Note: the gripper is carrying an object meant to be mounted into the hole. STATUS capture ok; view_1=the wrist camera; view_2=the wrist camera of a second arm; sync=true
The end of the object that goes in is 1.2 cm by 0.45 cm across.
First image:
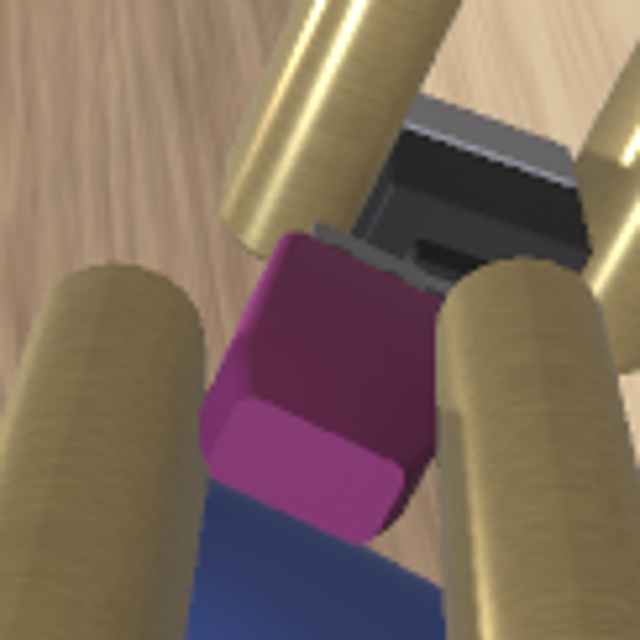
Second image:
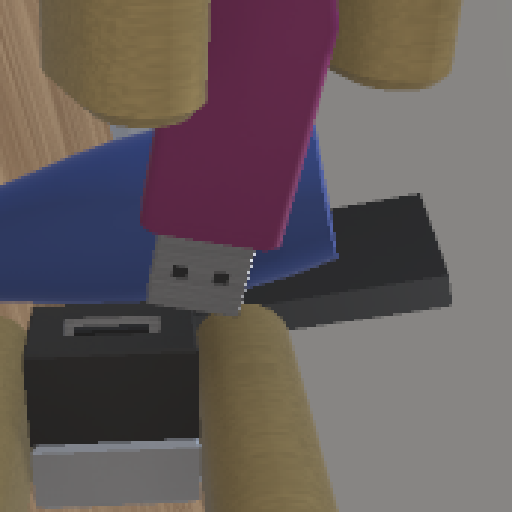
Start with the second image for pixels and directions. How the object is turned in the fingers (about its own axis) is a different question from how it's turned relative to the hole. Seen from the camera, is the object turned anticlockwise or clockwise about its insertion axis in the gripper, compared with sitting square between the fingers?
Clockwise

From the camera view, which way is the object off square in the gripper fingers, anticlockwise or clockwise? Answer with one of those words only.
clockwise

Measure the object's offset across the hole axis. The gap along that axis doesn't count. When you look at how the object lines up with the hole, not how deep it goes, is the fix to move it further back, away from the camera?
No

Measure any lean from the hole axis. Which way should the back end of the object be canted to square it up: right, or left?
It should be canted left.

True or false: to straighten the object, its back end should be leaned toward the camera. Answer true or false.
false
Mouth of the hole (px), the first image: [464, 276]
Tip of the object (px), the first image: [362, 264]
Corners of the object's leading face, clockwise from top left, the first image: [317, 218], [428, 271], [407, 310], [297, 256]
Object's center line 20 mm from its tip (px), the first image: [342, 338]
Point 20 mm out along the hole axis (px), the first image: [477, 397]
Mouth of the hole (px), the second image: [111, 325]
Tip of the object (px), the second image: [192, 300]
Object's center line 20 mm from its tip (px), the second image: [222, 167]
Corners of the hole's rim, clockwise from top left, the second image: [63, 318], [159, 314], [160, 332], [61, 337]
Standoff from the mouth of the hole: 2.7 mm
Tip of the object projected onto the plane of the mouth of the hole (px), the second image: [192, 319]
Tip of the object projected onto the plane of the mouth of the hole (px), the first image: [362, 249]
